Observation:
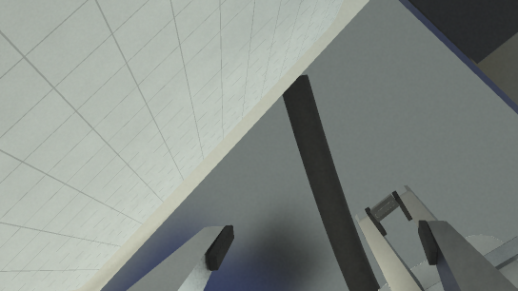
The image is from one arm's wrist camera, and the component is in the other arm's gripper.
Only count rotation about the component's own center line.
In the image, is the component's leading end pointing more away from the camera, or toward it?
toward
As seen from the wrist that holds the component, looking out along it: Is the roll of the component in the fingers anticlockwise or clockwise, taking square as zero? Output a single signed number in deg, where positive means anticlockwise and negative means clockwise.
-7
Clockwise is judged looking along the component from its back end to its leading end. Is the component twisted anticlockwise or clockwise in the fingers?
clockwise
